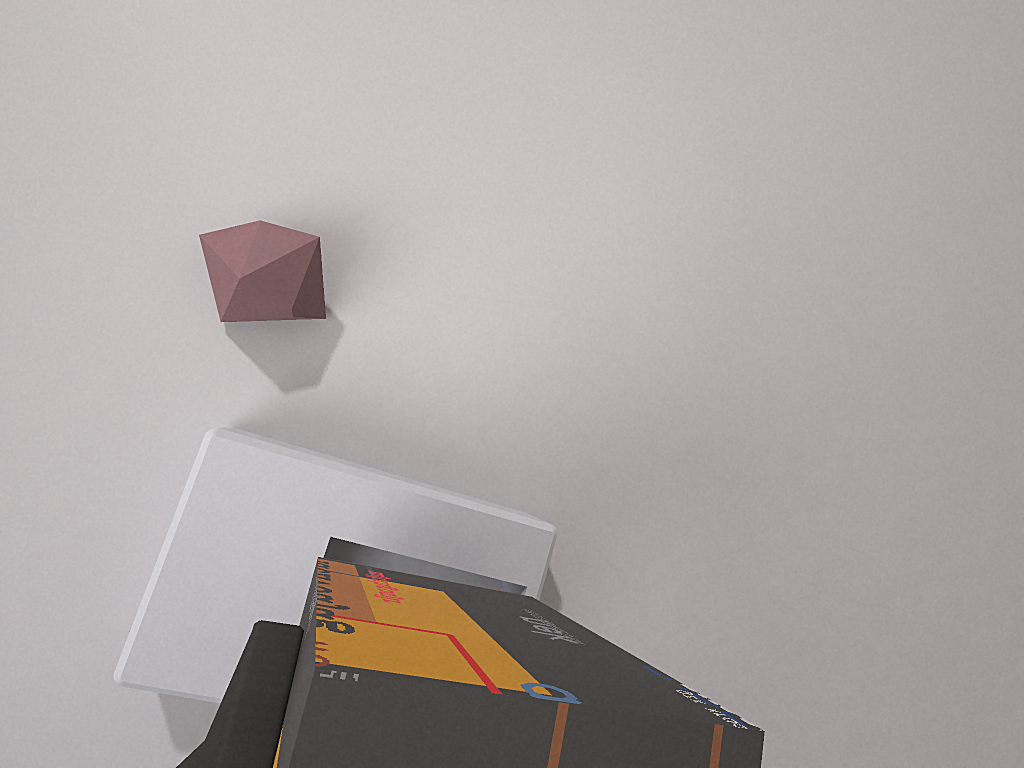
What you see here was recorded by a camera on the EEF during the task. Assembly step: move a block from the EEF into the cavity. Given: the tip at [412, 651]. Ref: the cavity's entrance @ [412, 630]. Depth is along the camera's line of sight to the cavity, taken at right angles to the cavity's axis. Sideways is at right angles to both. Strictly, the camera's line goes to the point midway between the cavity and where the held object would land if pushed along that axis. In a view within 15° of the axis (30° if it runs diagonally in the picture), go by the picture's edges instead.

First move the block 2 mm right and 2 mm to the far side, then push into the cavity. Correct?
No. Swing the block's rear end 2° left and 4° to the far side, pivoting on its tip. Turn it 3° clockwise, as seen from its rear end. Then make that move, and slide it straight in.

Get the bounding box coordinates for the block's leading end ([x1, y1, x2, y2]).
[274, 556, 531, 741]

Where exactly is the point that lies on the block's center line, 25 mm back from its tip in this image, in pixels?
[433, 690]

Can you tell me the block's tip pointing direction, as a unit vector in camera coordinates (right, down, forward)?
[-0.29, 0.15, 0.94]

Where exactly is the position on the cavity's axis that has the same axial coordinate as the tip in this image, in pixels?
[422, 654]

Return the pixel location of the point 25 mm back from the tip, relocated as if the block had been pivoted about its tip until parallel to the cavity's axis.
[432, 703]

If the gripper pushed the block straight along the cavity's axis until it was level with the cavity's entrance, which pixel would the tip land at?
[403, 627]
